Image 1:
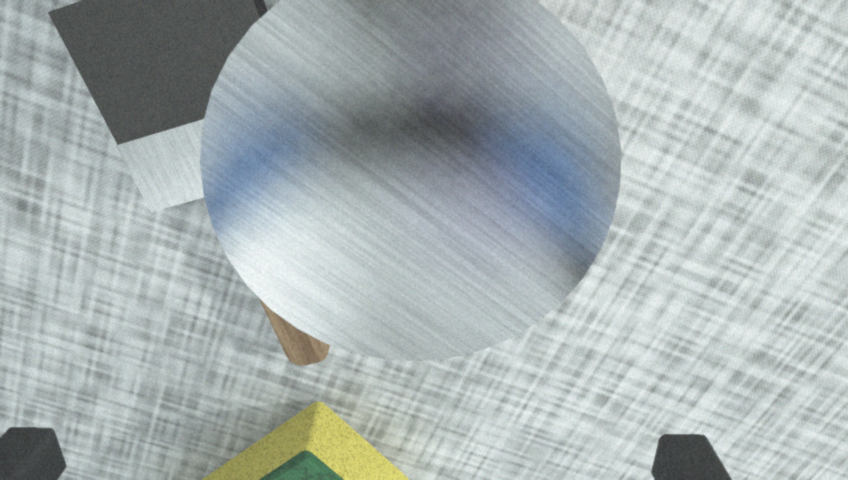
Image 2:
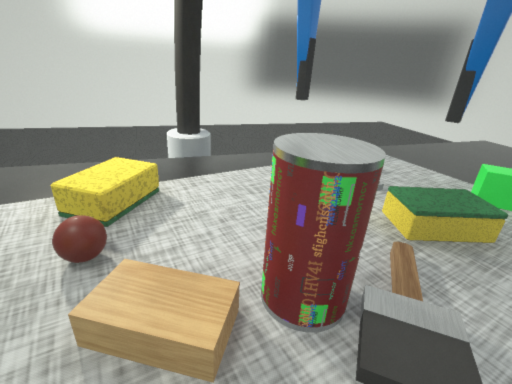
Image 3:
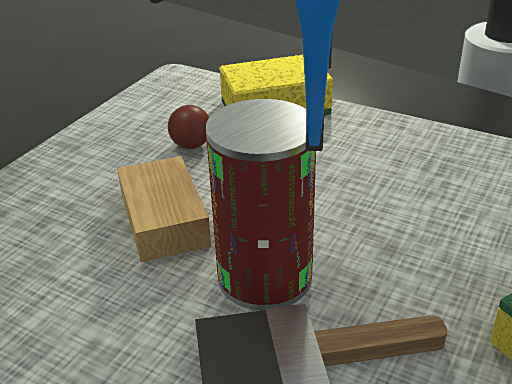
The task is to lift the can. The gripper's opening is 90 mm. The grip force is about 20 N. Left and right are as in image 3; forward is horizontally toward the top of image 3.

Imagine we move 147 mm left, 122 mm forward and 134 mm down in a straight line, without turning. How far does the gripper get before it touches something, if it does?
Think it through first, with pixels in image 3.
Path of the gripper's tip: (319, 102) to (126, 182)
Height above the table: 142 mm to 8 mm
After 46 mm, a finger hits the can at (256, 162).
Answer: About 46 mm
